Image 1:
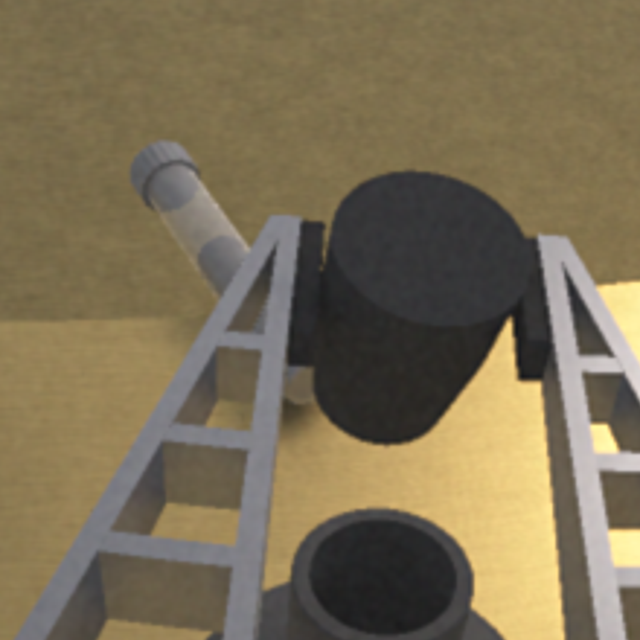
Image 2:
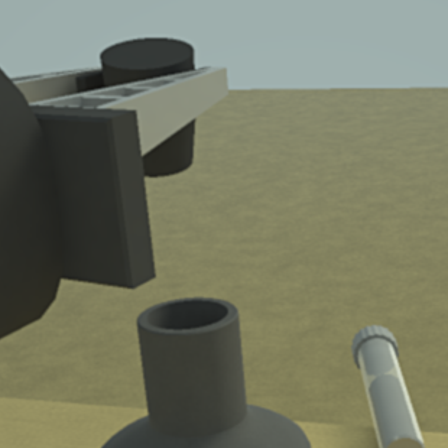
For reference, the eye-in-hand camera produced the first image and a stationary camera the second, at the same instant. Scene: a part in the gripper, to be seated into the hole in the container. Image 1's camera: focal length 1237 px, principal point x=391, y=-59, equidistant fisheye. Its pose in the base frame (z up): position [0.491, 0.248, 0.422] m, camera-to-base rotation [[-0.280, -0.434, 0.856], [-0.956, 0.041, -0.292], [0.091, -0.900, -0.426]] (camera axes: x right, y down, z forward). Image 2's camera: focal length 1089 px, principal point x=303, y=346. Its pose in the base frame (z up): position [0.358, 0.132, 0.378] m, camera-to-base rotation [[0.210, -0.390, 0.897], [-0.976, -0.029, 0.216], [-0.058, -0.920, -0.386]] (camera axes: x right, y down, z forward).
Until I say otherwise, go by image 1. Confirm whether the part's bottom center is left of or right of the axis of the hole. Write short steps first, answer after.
Bottom at x=379, y=388, hole at x=383, y=575
Gap along the axis ≈ 34.8 mm
Pushed straight in, it lands at x=356, y=572
Its miss has a component of 27.1 px left
Scale that way ≈ 7.96 px/mm
Offset = 27.1 / 7.96 = 3.4 mm
So: left
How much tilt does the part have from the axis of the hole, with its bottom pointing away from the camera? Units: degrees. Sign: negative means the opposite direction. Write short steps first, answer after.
Bottom at x=379, y=388
20 mm back along its center line: x=421, y=274
If it were straight, that would be at x=397, y=248
The difference has a component of 19.3 px towards the camera
At about 6.55 px/mm, that's 19.3 / 6.55 = 2.9 mm
Its rear end leans asin(2.9 / 20) = 8° that way, so its bottom points away from the camera
So: 8
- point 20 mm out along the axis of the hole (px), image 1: x=398, y=478
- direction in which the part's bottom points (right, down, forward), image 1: [-0.21, 0.80, 0.56]
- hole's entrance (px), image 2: x=187, y=314
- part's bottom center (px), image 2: x=159, y=162
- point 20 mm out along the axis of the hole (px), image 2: x=178, y=230
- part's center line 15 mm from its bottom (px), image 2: x=151, y=96
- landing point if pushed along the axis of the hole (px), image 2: x=175, y=312
